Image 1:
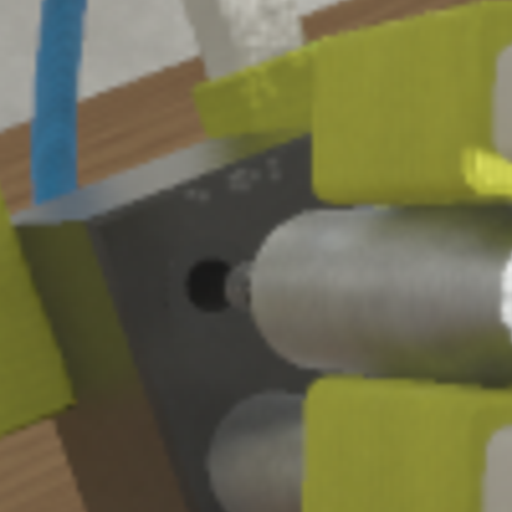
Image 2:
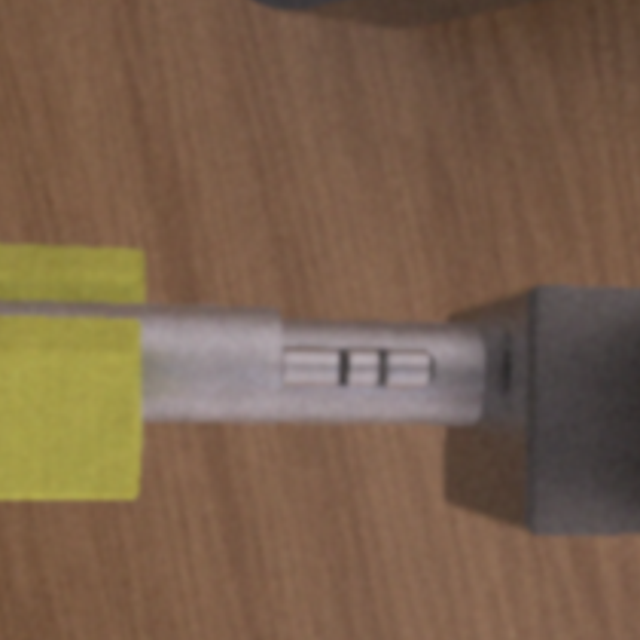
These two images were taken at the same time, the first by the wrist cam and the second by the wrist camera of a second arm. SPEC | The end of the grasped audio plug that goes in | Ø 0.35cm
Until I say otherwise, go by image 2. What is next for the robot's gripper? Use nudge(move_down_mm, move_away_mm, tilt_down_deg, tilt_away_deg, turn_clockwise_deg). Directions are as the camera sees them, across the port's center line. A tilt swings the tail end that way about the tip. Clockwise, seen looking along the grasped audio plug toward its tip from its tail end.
nudge(0.1, -0.1, 0, 0, 0)
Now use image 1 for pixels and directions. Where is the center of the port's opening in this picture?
(211, 285)
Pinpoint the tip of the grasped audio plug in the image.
(245, 287)
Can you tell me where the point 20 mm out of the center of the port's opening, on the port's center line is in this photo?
(319, 288)
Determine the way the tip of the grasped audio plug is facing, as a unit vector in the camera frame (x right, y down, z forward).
[-0.23, 0.00, 0.97]
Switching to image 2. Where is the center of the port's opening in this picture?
(506, 371)
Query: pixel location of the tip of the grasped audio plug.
(431, 368)
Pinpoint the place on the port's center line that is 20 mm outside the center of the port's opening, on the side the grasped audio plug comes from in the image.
(288, 366)
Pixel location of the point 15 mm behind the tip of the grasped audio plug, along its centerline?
(265, 365)
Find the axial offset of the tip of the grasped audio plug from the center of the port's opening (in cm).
0.7 cm
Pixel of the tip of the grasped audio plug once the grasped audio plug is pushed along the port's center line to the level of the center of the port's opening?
(506, 370)
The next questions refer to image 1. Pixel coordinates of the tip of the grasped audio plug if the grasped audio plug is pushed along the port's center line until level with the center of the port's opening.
(210, 286)
